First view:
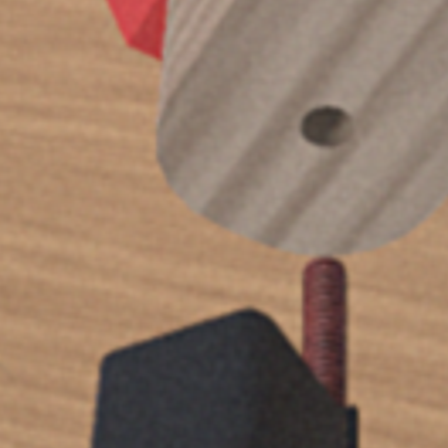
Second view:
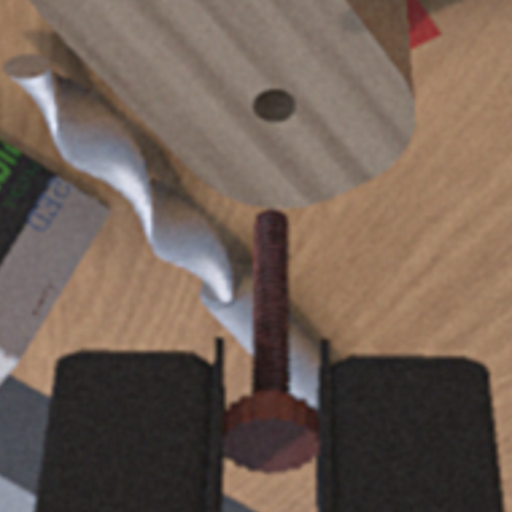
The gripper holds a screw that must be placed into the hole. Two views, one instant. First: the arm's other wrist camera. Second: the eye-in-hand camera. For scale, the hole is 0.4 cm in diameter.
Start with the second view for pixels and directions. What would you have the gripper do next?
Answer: It's lined up and straight, so guide it straight in.
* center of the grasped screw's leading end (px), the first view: x=324, y=269
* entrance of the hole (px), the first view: x=327, y=127
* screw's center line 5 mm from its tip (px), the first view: x=324, y=327
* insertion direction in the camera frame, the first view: [0.02, -0.78, 0.62]
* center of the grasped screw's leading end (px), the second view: x=271, y=220
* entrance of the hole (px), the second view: x=274, y=106
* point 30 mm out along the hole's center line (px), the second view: x=271, y=373
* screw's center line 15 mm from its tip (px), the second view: x=270, y=364
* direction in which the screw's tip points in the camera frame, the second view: [0.01, -0.78, 0.62]
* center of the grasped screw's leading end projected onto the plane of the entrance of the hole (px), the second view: x=272, y=106
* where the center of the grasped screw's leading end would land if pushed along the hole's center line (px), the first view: x=325, y=126
